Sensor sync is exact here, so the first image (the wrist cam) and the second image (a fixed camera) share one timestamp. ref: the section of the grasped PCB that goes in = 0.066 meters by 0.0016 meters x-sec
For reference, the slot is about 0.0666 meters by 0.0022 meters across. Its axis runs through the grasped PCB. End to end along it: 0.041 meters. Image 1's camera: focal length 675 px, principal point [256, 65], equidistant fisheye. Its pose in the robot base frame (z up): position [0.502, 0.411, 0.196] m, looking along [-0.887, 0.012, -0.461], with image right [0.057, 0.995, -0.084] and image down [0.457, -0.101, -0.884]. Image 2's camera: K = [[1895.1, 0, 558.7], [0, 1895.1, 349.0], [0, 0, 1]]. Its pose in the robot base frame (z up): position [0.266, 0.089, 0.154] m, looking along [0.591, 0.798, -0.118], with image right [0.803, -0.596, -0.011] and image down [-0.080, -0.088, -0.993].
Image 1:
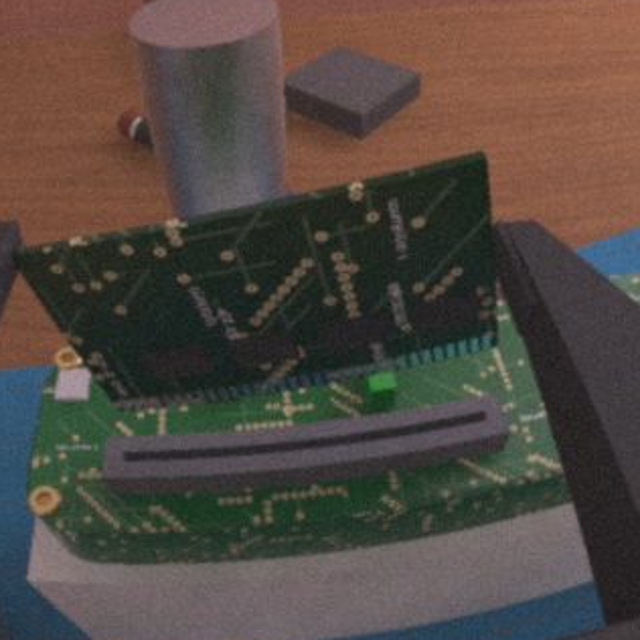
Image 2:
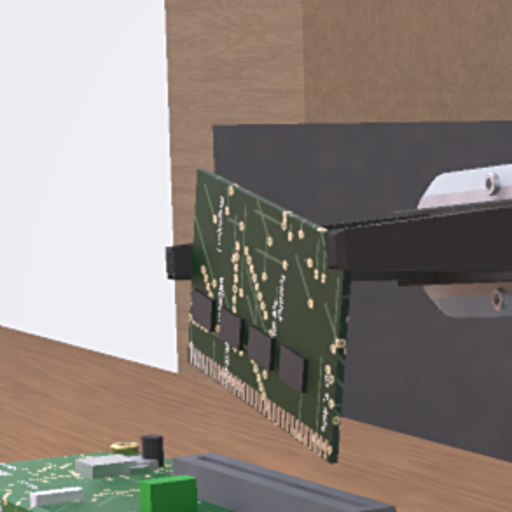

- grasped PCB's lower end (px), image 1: [302, 385]
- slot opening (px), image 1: [306, 444]
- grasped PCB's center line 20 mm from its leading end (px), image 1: [272, 312]
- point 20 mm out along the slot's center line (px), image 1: [302, 382]
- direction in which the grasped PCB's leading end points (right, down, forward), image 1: [0.26, 0.85, 0.46]
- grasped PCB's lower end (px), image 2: [257, 409]
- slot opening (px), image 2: [276, 479]
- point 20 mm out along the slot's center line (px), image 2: [273, 378]
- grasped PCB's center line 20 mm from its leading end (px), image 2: [263, 309]
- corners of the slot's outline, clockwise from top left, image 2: [196, 458], [206, 456], [367, 505], [356, 506]
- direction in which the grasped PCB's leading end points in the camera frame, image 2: [-0.10, 0.96, 0.26]
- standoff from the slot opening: 14.3 mm
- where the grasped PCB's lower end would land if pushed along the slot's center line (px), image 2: [259, 482]
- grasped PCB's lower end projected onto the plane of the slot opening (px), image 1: [305, 428]
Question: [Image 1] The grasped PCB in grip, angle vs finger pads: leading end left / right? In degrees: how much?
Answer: 15° right
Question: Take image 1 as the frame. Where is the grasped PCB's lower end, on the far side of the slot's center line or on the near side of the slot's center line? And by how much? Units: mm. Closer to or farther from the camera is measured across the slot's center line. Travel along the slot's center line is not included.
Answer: 3.5 mm to the far side
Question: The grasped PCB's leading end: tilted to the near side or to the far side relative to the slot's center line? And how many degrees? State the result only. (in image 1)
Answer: 1° to the far side
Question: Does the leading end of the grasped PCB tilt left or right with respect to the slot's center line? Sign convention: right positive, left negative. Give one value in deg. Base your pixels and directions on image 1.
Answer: +11
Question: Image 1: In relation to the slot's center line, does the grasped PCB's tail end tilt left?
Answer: yes
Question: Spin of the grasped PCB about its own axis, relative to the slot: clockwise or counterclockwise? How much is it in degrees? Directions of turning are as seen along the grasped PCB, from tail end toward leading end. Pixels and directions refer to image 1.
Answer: 3° clockwise
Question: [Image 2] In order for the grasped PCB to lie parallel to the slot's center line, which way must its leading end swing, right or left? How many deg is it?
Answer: 5° right
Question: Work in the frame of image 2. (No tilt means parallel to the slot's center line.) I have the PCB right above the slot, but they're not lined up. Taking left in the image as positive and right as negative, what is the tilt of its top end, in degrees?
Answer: -5°
